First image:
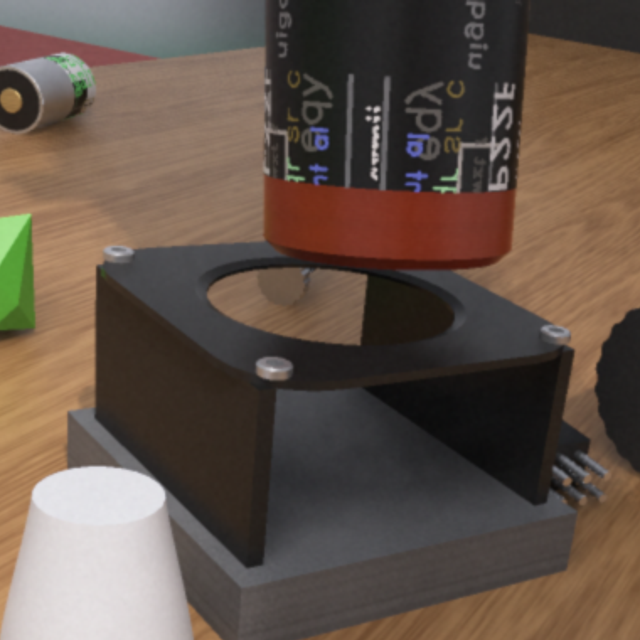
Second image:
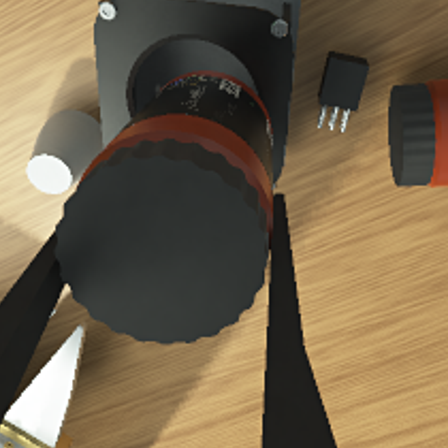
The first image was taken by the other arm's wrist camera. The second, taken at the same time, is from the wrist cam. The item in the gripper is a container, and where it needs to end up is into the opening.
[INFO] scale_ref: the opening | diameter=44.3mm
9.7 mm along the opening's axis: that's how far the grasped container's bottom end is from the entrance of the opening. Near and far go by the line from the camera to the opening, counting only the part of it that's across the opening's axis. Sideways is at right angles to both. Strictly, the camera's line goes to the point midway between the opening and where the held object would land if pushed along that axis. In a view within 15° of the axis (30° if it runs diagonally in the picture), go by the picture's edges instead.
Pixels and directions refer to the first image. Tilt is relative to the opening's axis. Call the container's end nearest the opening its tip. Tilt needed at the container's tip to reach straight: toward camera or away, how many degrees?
Away, 7.8°
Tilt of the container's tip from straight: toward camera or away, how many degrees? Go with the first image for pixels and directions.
Toward, 7.8°
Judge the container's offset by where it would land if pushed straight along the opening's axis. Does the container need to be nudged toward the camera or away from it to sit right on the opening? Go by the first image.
Away from it
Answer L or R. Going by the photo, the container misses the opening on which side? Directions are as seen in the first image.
R
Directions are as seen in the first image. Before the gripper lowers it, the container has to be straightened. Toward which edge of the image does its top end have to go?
Right
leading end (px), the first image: [387, 253]
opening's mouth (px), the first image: [332, 297]
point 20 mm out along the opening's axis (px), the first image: [343, 185]
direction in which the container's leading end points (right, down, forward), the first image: [-0.06, 0.94, 0.32]
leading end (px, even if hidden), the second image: [209, 133]
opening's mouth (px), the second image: [195, 104]
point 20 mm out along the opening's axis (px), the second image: [186, 125]
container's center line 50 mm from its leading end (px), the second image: [191, 181]
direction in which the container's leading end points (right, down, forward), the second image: [-0.05, -0.41, 0.91]
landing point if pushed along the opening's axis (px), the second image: [212, 123]
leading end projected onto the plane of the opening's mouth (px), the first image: [381, 306]
